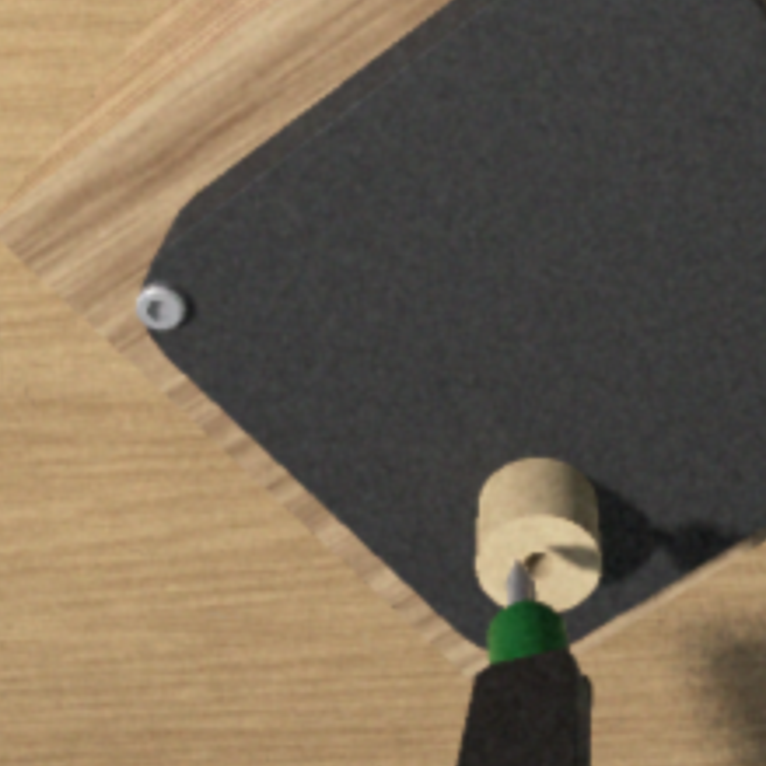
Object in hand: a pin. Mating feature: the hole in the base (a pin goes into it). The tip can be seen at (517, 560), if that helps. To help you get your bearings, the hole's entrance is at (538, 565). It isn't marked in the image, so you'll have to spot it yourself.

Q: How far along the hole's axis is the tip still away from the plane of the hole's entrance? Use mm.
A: 5 mm

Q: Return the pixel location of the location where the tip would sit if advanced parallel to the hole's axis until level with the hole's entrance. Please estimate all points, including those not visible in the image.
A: (517, 529)

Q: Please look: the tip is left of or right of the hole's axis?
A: left

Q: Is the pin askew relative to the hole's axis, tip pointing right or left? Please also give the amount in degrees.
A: left, 4°

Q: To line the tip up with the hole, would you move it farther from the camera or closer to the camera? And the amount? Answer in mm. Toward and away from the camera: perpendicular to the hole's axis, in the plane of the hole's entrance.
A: farther, 6 mm

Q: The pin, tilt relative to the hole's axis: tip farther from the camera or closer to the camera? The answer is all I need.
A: farther
